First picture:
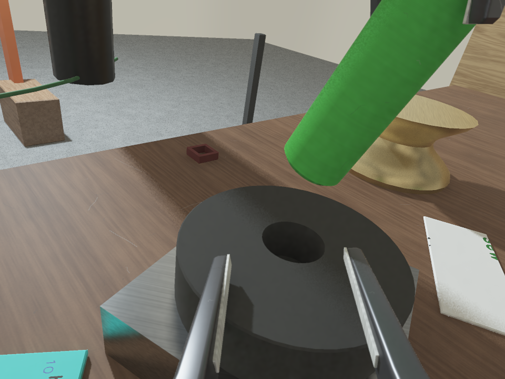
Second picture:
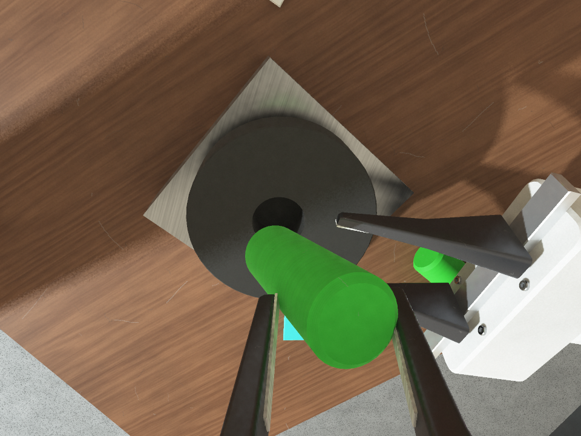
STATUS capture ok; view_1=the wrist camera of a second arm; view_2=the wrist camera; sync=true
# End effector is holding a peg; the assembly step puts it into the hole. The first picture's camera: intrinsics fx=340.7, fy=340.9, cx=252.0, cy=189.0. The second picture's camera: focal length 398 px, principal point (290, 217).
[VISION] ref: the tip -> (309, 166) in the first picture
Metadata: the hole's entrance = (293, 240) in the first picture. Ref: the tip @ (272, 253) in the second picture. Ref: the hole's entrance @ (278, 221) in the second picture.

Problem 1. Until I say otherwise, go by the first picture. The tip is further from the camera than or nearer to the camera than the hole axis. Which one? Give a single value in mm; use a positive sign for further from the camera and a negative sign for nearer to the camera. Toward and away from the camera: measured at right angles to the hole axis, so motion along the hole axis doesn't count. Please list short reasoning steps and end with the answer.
The first picture: tip at (309, 166), hole at (293, 240)
The second picture: tip at (272, 253), hole at (278, 221)
Let g be the gap along the axis, d the offset away from the first picture's camera, and s the offset to the right in the first picture
s ≈ -1.3 mm
In the first picture it looks 27.0 mm out along the axis: 0.8 g + 0.6 d = 27.0
In the second picture it looks -3.9 mm across the axis (right is positive): -0.84 d + 0.55 s = -3.9
Solving: g = 30.9 mm, d = 3.8 mm
=> 3.8
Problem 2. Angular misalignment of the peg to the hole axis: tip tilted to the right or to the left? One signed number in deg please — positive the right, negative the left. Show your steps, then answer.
Tip at (309, 166)
50 mm back along its center line: (410, 33)
If it were straight, that would be at (350, 9)
The difference has a component of 63.6 px to the right
At about 3.72 px/mm, that's 63.6 / 3.72 = 17.1 mm
Its tail end leans asin(17.1 / 50) = 20° that way, so its tip points to the left
=> -20
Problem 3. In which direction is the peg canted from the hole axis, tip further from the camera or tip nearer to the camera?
further
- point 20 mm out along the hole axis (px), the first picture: (305, 197)
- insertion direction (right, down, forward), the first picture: [-0.15, 0.85, 0.50]
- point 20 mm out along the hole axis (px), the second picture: (281, 241)
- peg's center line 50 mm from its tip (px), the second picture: (319, 292)
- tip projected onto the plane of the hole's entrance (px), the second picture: (270, 221)
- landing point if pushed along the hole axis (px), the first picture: (291, 234)
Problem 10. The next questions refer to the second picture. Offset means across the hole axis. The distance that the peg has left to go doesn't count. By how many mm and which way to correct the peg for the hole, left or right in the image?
3.9 mm right
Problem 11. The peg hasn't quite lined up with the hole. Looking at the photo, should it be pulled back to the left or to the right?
It should be pulled back to the right.
